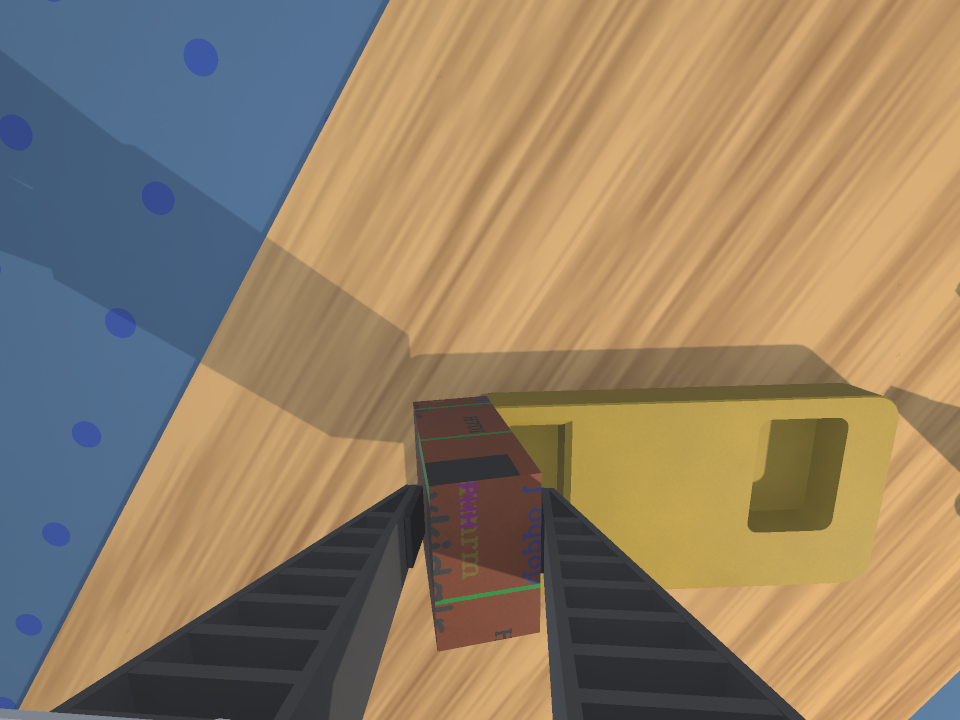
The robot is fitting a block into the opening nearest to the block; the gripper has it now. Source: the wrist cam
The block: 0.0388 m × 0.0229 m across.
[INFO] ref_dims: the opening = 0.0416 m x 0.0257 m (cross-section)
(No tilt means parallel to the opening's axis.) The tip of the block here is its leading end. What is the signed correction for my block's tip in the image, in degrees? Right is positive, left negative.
10°

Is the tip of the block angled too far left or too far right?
Too far left

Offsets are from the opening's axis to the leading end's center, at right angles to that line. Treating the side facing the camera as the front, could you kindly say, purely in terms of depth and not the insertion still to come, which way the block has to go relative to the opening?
Toward the back

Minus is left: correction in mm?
23.3 mm
